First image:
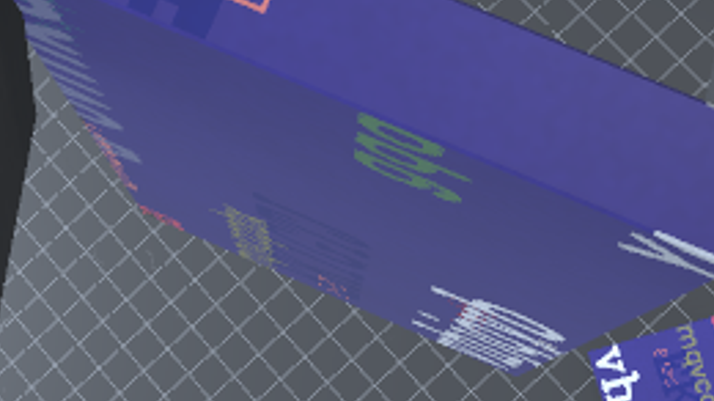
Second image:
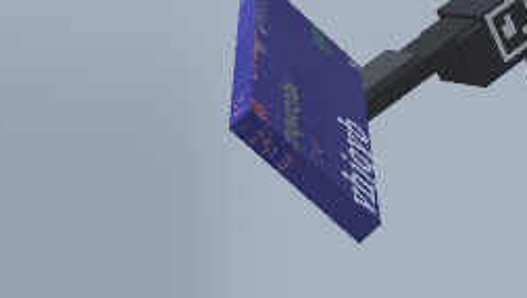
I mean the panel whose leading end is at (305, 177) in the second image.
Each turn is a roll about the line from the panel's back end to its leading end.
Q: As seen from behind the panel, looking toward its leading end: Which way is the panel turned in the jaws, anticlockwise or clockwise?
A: clockwise
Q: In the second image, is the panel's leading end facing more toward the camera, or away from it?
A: toward
